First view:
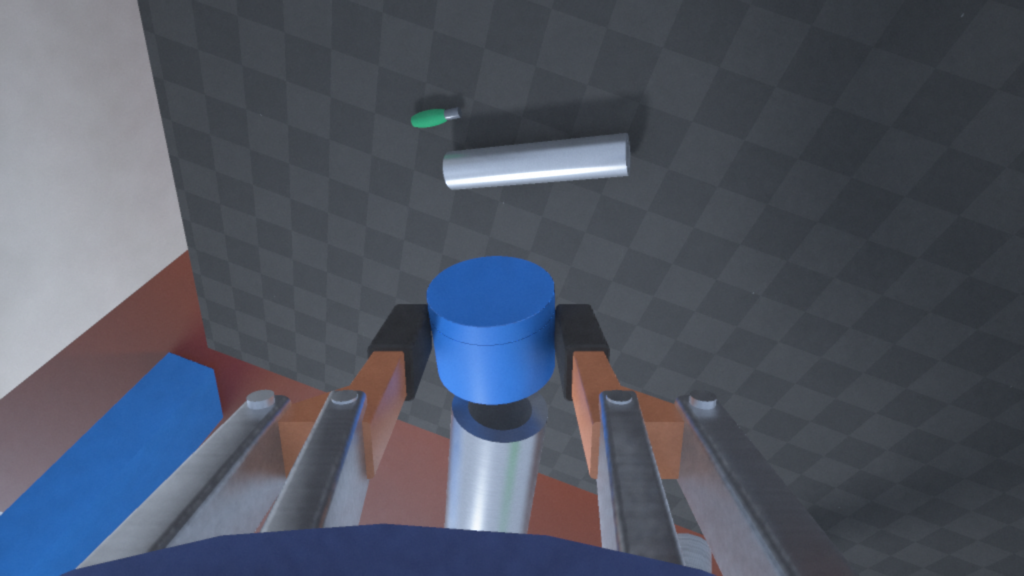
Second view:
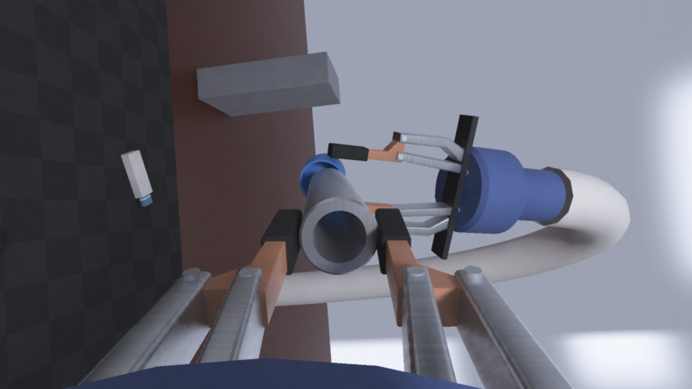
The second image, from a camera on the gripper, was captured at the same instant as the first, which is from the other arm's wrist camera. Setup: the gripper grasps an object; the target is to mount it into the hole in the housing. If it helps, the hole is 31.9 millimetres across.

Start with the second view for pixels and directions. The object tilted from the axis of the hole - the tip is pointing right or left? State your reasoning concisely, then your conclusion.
Tip at [329, 188]
50 mm back along its center line: [331, 198]
If it were straight, that would be at [324, 209]
The difference has a component of 6.9 px right
At about 1.65 px/mm, that's 6.9 / 1.65 = 4.2 mm
Its tail end leans asin(4.2 / 50) = 5° that way, so its tip points left
=> left
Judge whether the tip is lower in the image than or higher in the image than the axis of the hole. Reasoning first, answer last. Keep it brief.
Tip at [329, 188], hole at [322, 182]
Gap along the axis ≈ 12.8 mm
Pushed straight in, it lands at [330, 183]
Its miss has a component of 1.7 px down in the image
Scale that way ≈ 1.26 px/mm
Offset = 1.7 / 1.26 = 1.3 mm
=> lower
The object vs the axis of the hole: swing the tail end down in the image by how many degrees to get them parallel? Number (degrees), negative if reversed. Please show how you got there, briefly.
Tip at [329, 188]
50 mm back along its center line: [331, 198]
If it were straight, that would be at [324, 209]
The difference has a component of 10.7 px up in the image
At about 1.57 px/mm, that's 10.7 / 1.57 = 6.8 mm
Its tail end leans asin(6.8 / 50) = 8° that way, so its tip points down in the image
=> +8
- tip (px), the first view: [500, 407]
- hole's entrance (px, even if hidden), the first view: [496, 361]
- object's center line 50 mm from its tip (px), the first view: [487, 514]
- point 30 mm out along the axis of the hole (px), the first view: [502, 430]
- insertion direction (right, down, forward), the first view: [-0.05, -0.84, -0.55]
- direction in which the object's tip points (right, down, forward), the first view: [0.10, -0.87, -0.49]
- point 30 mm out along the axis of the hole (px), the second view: [319, 192]
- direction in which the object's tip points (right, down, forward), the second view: [-0.07, -0.15, 0.99]
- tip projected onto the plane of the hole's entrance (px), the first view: [497, 375]
